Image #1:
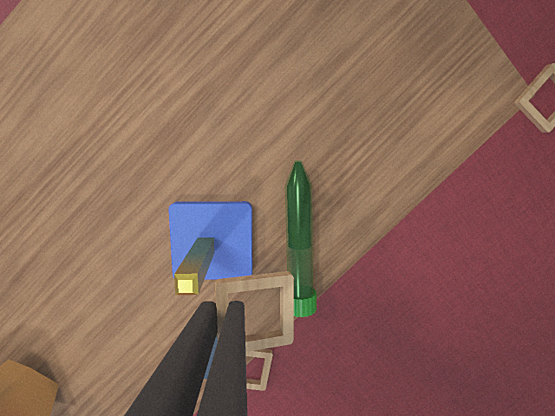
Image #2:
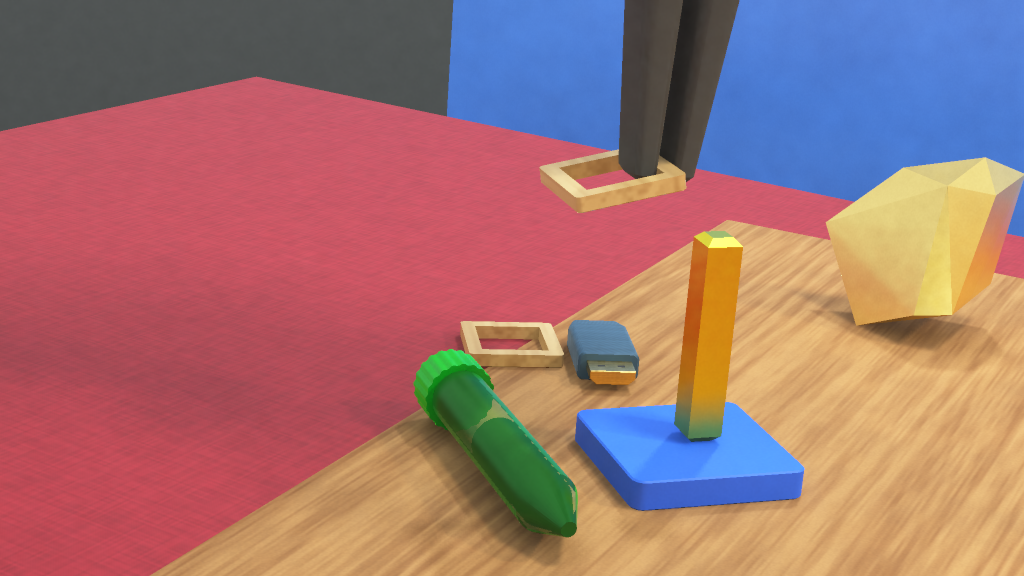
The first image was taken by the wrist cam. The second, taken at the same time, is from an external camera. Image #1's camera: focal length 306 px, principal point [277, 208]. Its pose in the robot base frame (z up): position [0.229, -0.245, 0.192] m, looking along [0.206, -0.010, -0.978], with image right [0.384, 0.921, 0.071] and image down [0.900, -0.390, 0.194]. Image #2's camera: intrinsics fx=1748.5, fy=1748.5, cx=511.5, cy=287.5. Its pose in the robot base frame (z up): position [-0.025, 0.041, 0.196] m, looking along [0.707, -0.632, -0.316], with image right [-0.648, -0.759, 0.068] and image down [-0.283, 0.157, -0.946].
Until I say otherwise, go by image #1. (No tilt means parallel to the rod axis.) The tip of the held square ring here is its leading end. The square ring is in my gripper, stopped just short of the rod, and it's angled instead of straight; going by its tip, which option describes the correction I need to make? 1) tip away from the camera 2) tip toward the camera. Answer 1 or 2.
2
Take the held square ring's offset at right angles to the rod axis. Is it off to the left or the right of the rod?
right
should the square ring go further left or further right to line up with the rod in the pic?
further left
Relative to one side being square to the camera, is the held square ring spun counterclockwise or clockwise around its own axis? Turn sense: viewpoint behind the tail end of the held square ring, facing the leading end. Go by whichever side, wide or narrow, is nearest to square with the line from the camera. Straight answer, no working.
clockwise
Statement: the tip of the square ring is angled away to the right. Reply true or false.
false
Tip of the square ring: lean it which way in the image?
Right
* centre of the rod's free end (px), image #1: [185, 286]
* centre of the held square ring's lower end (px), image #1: [254, 309]
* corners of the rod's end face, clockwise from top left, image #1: [177, 280], [192, 279], [192, 292], [178, 293]
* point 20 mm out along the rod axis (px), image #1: [173, 310]
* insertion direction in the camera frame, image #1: [-0.07, -0.19, 0.98]
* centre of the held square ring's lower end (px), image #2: [612, 185]
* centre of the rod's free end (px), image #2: [719, 234]
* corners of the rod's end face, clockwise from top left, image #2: [704, 231], [724, 230], [733, 237], [713, 238]
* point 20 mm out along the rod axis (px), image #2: [727, 161]
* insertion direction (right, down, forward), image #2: [-0.07, 0.95, 0.32]
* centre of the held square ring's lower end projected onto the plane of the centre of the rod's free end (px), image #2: [608, 231]
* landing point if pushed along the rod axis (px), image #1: [254, 295]
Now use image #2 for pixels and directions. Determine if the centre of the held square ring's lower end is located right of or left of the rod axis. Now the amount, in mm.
left, 29.0 mm
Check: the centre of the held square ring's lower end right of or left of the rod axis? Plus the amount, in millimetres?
left, 29.0 mm
